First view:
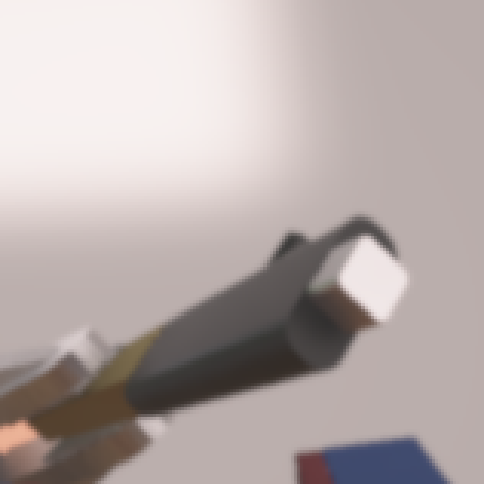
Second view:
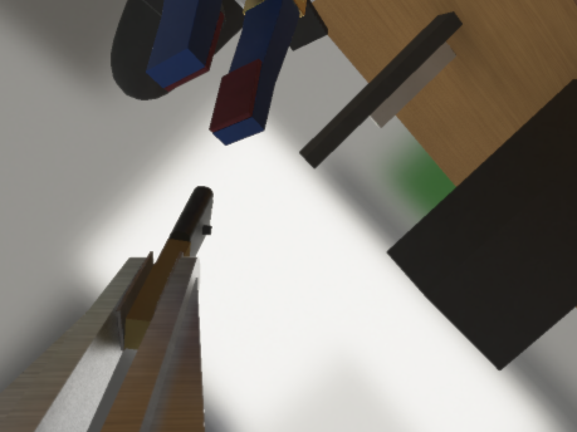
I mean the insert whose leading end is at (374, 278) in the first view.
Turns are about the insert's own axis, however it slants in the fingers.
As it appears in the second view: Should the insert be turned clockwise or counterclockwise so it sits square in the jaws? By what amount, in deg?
8 degrees counterclockwise

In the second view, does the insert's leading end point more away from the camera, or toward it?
away

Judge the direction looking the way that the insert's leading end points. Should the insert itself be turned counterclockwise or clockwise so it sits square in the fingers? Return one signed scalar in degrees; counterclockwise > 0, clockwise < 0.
8
